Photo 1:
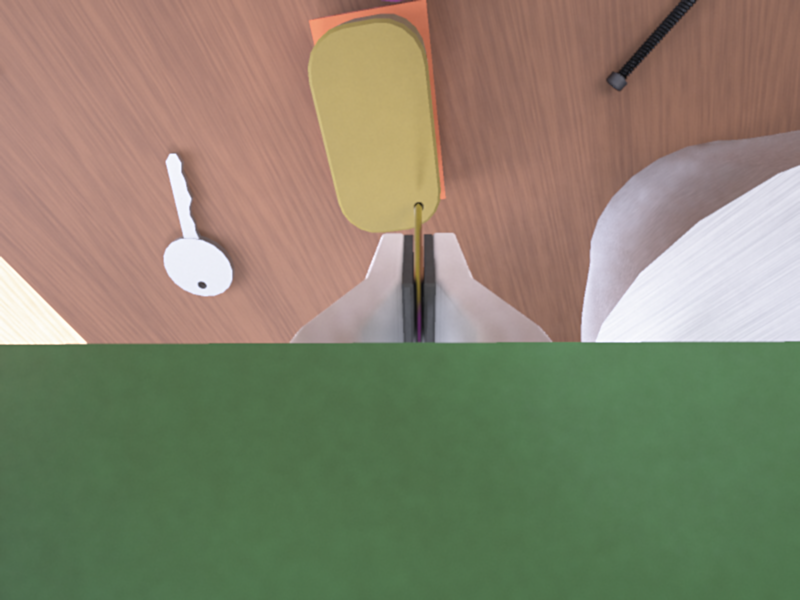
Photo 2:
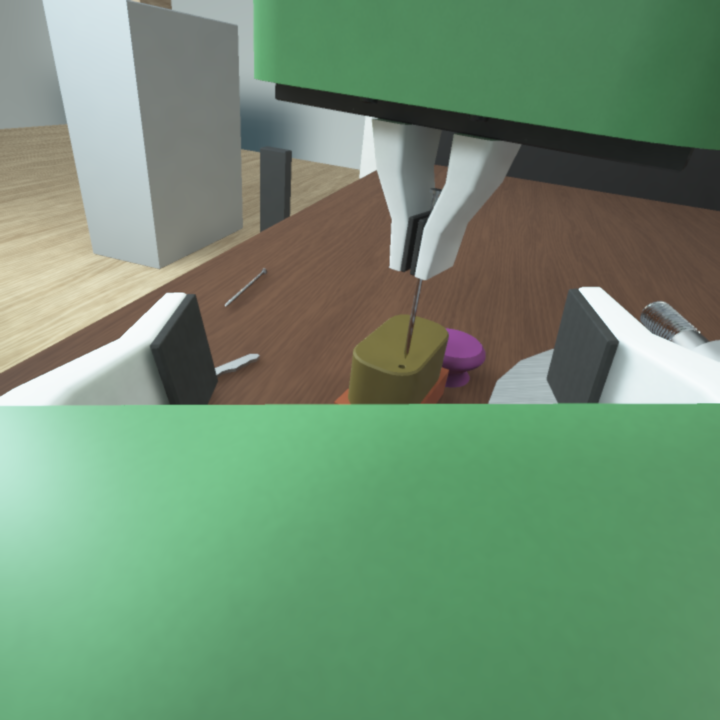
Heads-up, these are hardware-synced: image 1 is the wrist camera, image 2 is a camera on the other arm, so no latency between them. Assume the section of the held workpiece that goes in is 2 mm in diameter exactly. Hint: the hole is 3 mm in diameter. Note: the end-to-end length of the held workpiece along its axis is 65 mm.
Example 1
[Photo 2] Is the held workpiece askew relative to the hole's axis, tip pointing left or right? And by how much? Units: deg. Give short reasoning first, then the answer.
Tip at [405, 358]
50 mm back along its center line: [428, 235]
If it were straight, that would be at [428, 235]
The difference has a component of 0.0 px left
At about 2.93 px/mm, that's 0.0 / 2.93 = 0.0 mm
Its rear end leans asin(0.0 / 50) = 0° that way
So: 0°
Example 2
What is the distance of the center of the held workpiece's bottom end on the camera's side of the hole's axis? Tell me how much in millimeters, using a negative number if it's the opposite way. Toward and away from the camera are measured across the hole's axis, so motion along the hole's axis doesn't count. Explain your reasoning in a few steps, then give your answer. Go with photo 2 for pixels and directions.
Photo 2: tip at [405, 358], hole at [402, 366]
Photo 1: tip at [418, 204], hole at [418, 206]
Let g be the gap along the axis, d the offset away from photo 2's camera, and s the offset to the right in photo 2
s ≈ 0.7 mm
In photo 2 it looks 3.3 mm out along the axis: 0.85 g + 0.53 d = 3.3
In photo 1 it looks -0.8 mm out along the axis: 0.4 g - 0.83 d - 0.39 s = -0.8
Solving: g = 2.7 mm, d = 1.9 mm
So: -1.9
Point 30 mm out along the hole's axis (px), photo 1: [419, 258]
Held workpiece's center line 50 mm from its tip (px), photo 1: [418, 308]
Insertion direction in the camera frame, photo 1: [0.03, -0.58, 0.82]
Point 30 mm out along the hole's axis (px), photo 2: [414, 297]
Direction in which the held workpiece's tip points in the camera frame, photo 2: [-0.11, 0.84, 0.53]
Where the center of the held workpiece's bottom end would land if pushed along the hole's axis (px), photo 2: [404, 364]
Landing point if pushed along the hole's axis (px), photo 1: [418, 200]
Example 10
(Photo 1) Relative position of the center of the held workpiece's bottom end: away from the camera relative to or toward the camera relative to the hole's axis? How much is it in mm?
Toward, 2.0 mm
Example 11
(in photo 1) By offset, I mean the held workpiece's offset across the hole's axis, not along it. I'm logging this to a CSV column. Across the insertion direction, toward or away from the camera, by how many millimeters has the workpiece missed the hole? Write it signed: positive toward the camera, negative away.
2.0
